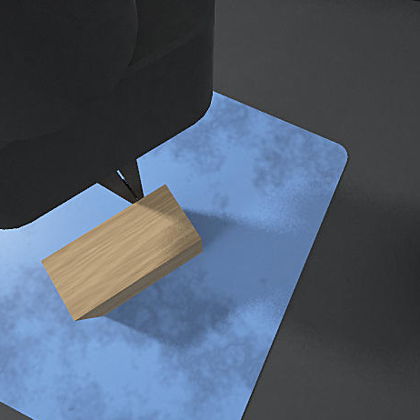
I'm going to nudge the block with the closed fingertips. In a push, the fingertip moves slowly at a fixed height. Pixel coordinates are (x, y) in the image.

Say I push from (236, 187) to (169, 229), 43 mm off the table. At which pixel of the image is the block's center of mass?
(131, 255)

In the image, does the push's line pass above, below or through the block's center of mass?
Through it

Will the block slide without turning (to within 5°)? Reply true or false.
true
